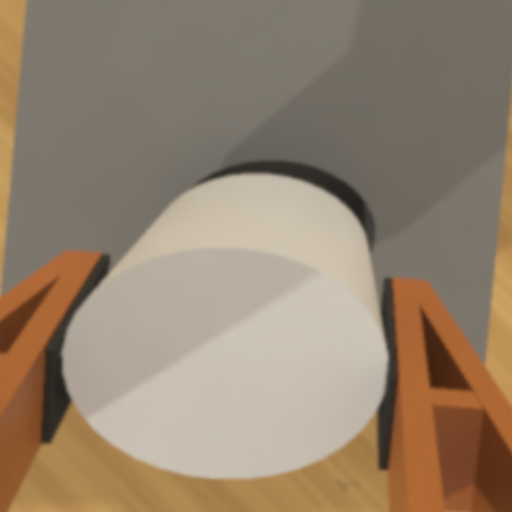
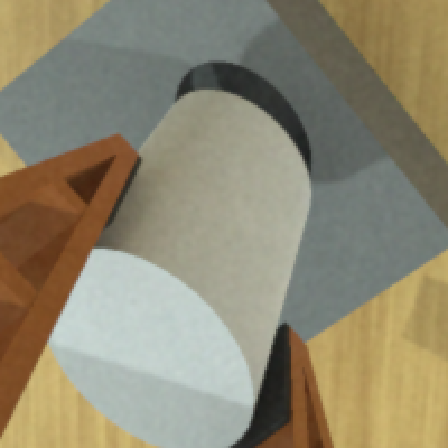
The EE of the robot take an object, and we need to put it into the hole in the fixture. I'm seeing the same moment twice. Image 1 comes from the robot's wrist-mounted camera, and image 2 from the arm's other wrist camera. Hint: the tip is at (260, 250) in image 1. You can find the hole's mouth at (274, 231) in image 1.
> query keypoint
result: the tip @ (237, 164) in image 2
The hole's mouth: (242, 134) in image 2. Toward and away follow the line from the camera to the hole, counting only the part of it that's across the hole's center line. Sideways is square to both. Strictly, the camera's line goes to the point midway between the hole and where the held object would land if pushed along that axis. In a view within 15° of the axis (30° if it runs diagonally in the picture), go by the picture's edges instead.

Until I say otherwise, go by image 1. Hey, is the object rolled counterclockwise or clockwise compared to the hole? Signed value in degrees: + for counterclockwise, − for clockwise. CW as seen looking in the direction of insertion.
0

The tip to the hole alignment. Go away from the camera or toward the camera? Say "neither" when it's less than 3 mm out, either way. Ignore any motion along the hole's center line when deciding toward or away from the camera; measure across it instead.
neither

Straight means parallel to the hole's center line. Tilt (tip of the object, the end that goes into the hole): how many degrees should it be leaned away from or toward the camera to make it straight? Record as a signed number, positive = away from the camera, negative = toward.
-4°

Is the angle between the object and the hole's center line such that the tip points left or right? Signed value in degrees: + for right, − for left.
+4

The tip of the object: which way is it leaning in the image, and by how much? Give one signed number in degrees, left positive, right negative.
-4°

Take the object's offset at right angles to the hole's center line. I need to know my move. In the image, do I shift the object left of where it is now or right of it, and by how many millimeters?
Right of it, 2 mm

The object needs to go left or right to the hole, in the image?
Right

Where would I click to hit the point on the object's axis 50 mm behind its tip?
(230, 351)

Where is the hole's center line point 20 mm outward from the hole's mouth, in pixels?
(276, 268)

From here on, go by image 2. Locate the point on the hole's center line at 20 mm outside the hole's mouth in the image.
(219, 171)

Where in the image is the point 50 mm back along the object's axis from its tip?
(155, 335)

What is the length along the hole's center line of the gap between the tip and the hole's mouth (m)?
0.012 m

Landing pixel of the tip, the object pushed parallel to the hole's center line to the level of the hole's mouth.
(250, 143)

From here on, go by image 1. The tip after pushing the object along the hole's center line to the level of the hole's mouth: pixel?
(260, 230)
